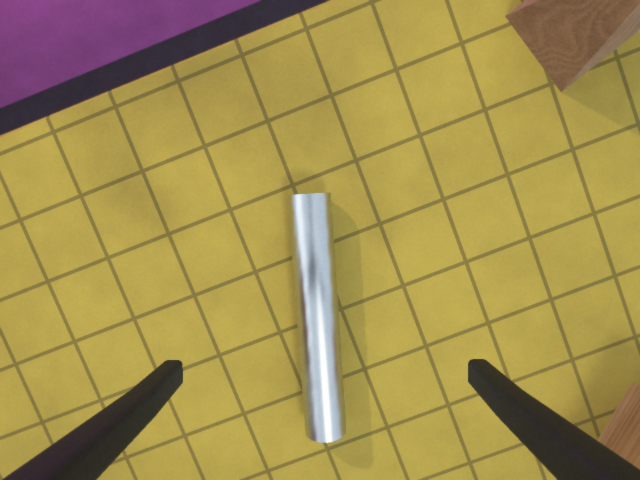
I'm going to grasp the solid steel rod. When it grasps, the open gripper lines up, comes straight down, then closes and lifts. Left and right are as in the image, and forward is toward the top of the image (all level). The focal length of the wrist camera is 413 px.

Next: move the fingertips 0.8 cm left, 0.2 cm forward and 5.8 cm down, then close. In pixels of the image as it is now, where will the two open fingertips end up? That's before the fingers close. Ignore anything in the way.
(205, 322) and (414, 322)

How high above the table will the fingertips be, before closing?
2.9 cm

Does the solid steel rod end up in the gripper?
No.
